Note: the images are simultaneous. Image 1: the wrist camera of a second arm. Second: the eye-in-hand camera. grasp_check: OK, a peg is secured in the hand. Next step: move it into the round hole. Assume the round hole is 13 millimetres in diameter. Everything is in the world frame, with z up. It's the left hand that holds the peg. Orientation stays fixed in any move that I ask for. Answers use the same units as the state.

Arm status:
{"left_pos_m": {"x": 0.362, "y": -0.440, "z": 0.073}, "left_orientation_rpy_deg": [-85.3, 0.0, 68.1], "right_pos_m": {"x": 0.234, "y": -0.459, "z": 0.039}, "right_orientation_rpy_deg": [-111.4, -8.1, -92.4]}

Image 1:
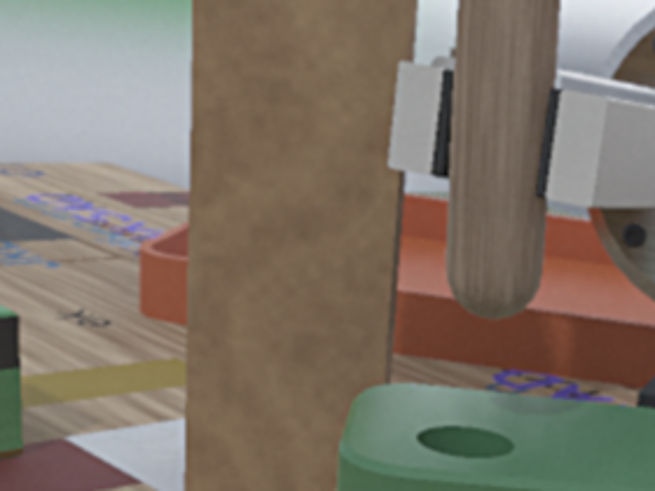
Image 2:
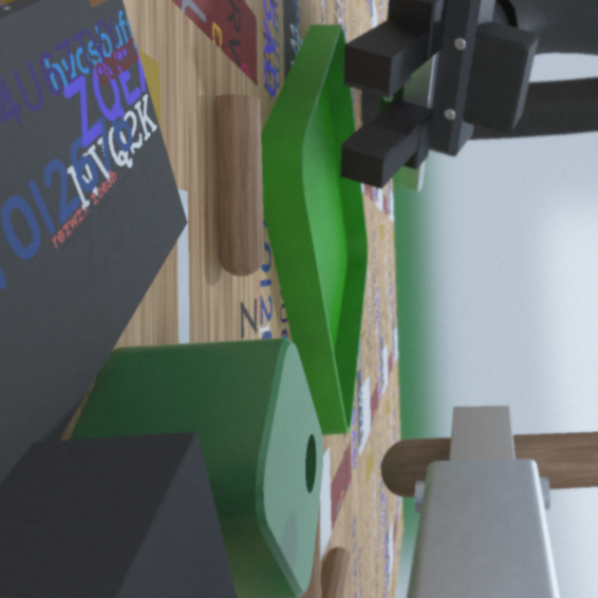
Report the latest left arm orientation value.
[-85.3, 0.0, 68.1]
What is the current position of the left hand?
{"x": 0.362, "y": -0.440, "z": 0.073}
